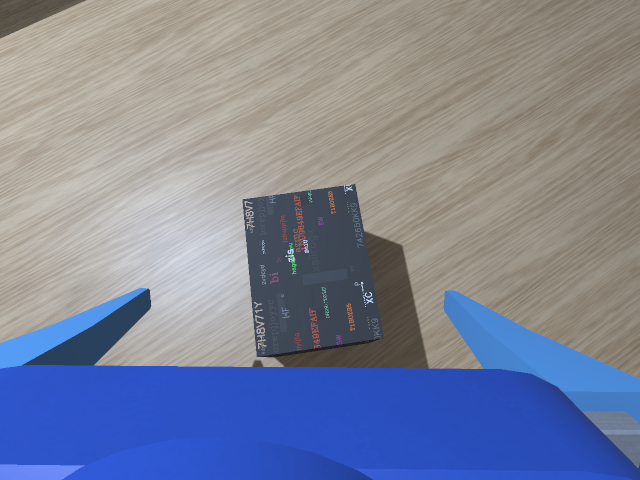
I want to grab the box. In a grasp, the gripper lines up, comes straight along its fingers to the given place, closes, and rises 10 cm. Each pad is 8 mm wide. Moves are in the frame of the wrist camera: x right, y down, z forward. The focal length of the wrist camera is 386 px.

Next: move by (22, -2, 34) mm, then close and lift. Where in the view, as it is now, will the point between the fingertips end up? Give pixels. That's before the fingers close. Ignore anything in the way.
(348, 283)

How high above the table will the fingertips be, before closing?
39 mm

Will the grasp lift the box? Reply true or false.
true

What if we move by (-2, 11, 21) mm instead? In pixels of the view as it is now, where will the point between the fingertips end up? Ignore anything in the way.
(294, 316)

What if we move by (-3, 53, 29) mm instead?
(293, 407)

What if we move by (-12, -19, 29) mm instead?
(274, 246)

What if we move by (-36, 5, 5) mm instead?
(204, 308)

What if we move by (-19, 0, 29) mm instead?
(257, 288)

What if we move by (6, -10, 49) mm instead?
(315, 262)

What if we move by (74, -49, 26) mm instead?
(470, 176)

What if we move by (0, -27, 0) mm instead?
(296, 226)
